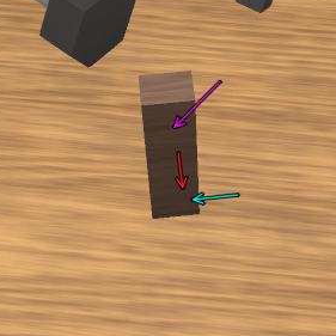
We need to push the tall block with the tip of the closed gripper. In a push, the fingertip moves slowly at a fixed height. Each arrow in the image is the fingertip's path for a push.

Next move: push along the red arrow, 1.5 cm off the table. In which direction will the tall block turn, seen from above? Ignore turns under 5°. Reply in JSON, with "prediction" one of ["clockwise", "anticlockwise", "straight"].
{"prediction": "clockwise"}
